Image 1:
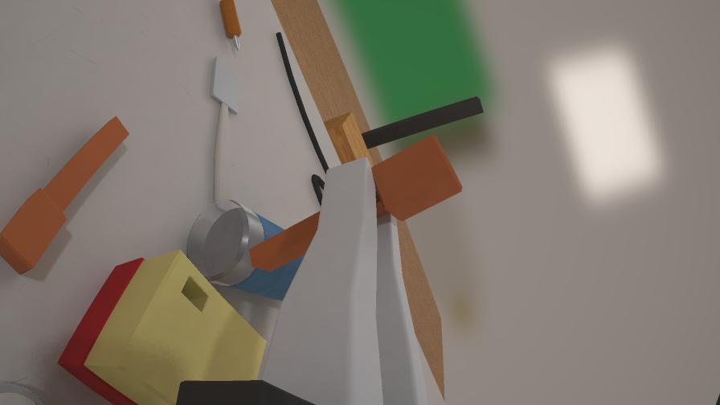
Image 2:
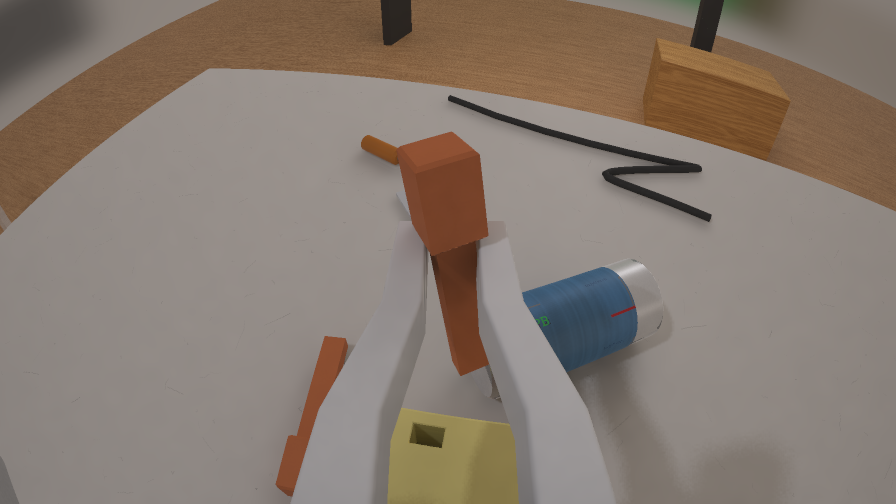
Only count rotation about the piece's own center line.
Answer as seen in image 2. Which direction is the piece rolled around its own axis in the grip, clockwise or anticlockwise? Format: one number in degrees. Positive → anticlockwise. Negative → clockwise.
21.6
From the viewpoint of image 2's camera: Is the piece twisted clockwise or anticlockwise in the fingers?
anticlockwise
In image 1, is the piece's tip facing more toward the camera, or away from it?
away
